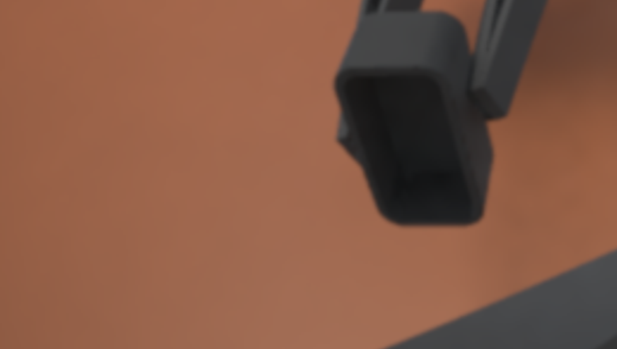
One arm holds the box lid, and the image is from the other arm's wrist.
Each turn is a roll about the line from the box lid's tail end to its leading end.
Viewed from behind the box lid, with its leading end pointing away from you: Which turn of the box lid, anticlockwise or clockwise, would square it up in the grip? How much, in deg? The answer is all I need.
clockwise, 21°
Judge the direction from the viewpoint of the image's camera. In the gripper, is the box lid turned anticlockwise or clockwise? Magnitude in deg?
clockwise, 21°
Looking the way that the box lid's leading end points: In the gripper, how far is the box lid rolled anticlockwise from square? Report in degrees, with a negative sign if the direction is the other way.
21
